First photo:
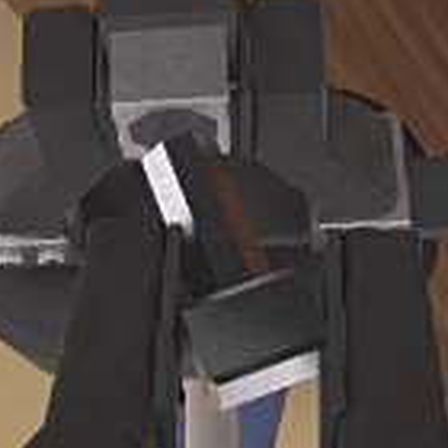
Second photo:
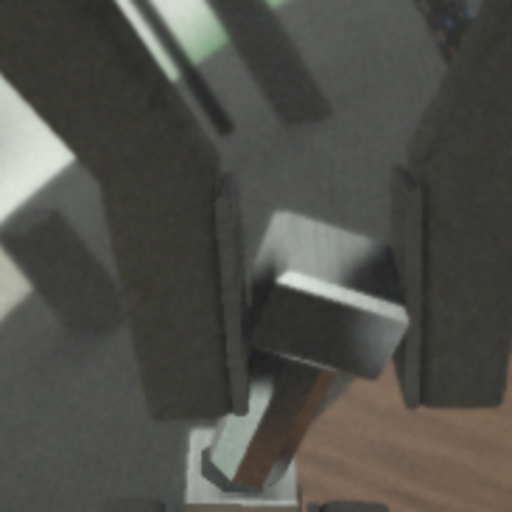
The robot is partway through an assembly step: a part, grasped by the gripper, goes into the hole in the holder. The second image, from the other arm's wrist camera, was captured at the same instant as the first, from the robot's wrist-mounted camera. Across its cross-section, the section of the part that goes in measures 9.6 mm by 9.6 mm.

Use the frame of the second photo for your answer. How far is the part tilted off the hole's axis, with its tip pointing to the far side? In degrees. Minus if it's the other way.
1
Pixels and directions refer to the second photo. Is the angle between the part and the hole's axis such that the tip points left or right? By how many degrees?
Left, 18°
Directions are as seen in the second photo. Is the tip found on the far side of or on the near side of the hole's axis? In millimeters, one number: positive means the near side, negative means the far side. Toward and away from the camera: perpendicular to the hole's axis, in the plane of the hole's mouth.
1.7
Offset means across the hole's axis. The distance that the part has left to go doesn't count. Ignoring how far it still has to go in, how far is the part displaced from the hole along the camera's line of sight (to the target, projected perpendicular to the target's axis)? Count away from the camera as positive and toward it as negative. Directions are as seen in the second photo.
-1.7 mm
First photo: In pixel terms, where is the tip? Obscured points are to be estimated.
(178,152)
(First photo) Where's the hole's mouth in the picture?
(173,131)
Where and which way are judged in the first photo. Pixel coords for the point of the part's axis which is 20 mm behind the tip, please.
(234,292)
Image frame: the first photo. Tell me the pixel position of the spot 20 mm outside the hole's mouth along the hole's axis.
(178,280)
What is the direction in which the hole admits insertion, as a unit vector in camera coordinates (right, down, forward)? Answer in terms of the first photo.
[-0.06, -0.95, 0.31]
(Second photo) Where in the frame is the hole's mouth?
(242,462)
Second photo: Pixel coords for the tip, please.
(246,459)
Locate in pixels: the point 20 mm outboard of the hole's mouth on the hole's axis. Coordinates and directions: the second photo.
(245,336)
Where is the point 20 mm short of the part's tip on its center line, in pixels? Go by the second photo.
(303,339)
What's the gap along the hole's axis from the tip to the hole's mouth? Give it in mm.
2.1 mm
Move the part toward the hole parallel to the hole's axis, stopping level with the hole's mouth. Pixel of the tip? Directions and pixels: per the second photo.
(246,472)
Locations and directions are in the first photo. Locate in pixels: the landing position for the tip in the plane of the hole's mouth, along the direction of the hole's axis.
(177,137)
